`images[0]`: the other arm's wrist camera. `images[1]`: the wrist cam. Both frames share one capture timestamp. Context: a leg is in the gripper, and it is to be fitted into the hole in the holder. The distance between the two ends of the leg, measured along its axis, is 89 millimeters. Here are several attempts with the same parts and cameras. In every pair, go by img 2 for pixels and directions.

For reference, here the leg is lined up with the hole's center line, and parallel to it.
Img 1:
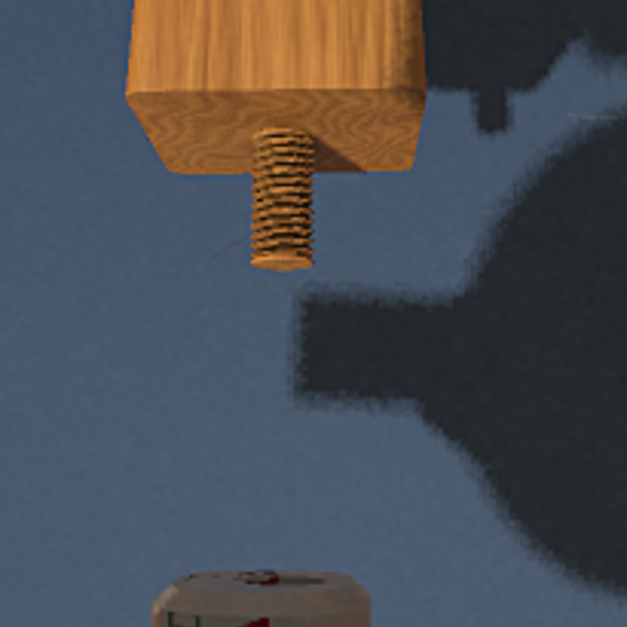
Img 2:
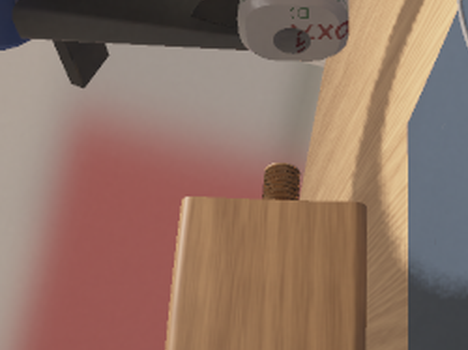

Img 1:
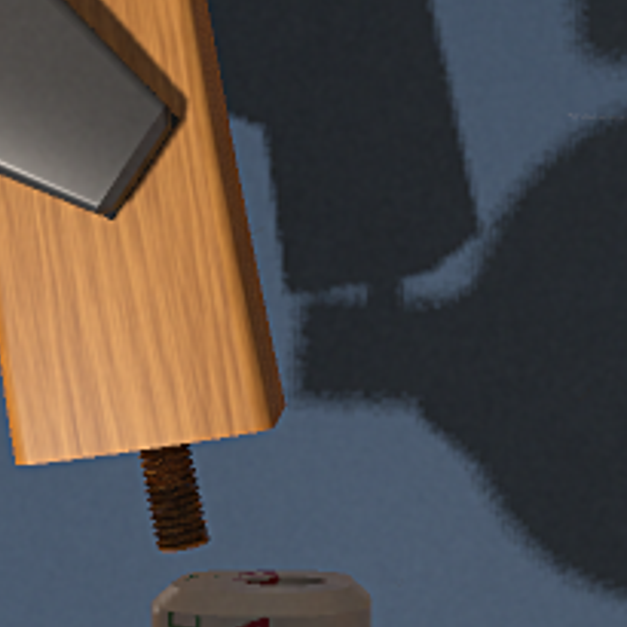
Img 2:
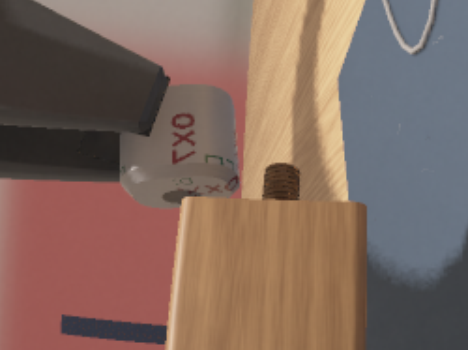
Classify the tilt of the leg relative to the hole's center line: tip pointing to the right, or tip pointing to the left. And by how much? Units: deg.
right, 9 degrees
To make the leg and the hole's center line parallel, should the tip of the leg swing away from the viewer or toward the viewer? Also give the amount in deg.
toward, 9 degrees
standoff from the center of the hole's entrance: 1.6 mm

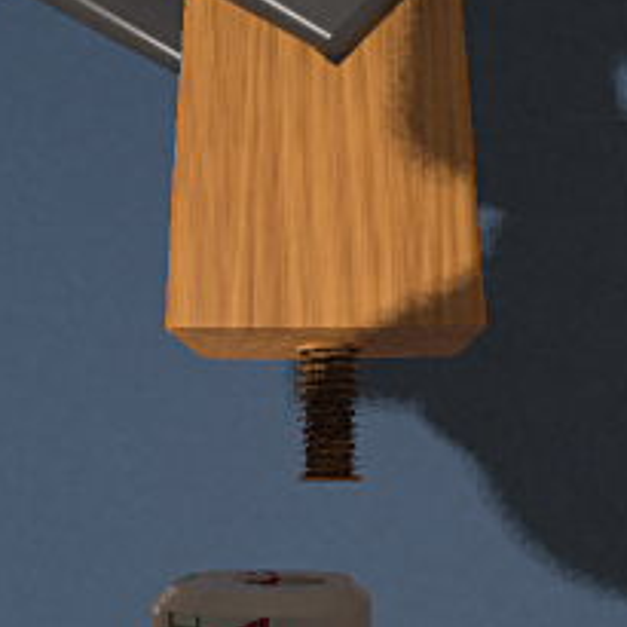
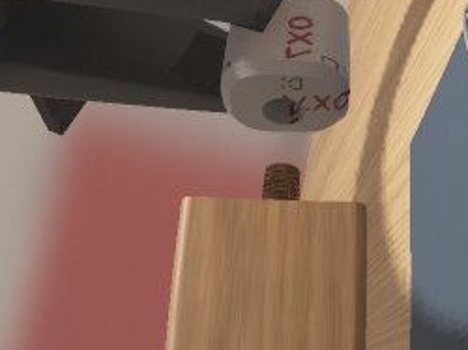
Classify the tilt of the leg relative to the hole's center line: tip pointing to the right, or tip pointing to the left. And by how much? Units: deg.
0 degrees
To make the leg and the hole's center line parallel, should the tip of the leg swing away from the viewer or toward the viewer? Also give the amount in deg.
0 degrees
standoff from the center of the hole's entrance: 9.1 mm

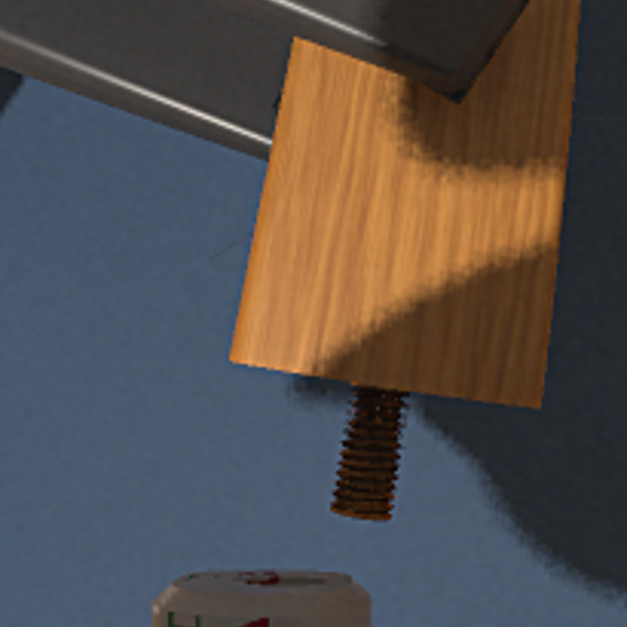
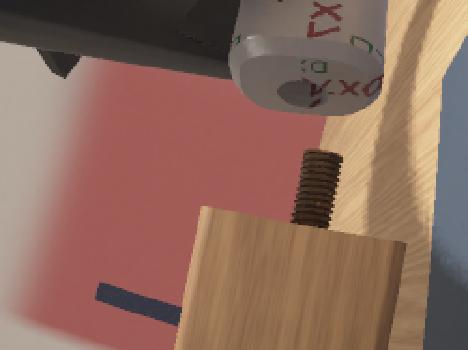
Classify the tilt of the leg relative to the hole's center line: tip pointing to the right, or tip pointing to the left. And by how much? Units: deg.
right, 4 degrees
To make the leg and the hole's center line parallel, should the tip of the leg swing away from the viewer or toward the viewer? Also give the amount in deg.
away, 10 degrees
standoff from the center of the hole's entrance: 5.8 mm

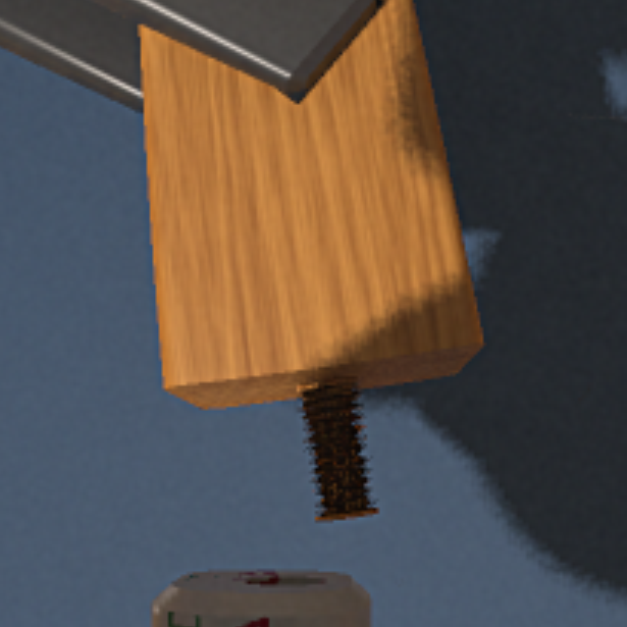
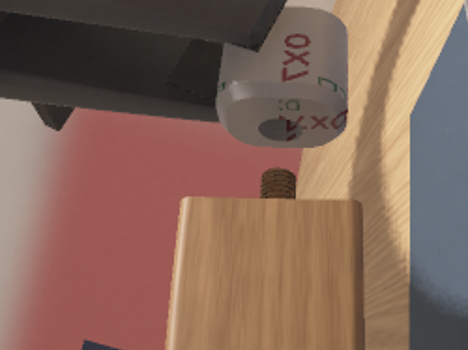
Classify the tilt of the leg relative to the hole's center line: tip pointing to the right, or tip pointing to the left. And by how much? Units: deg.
0 degrees
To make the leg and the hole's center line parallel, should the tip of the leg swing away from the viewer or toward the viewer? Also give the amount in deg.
toward, 8 degrees
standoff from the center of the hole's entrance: 5.8 mm

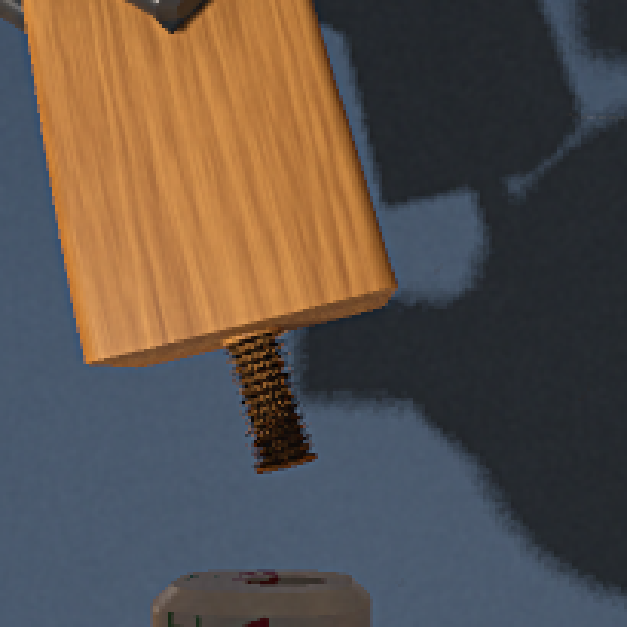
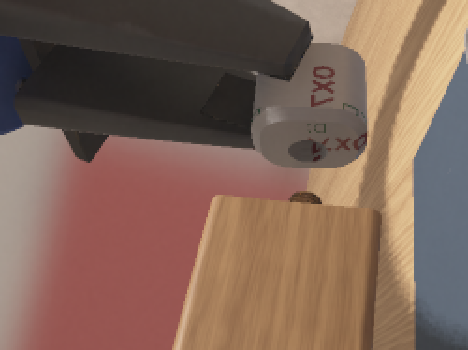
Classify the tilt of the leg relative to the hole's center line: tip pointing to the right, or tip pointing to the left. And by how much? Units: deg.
right, 5 degrees
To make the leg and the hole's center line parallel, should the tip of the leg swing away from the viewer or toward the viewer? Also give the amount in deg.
toward, 14 degrees
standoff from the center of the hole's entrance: 10.5 mm
